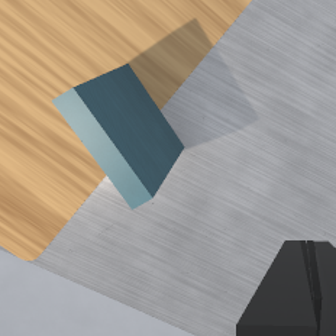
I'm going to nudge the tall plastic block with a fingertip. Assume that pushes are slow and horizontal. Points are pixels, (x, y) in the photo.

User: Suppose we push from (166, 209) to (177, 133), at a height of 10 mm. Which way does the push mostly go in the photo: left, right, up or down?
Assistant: up

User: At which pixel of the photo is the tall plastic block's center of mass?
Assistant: (129, 128)

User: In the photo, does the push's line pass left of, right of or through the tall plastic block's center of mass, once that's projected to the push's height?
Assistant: Right of it

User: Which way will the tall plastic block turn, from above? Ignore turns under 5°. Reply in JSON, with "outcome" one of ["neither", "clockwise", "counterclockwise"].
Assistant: {"outcome": "counterclockwise"}
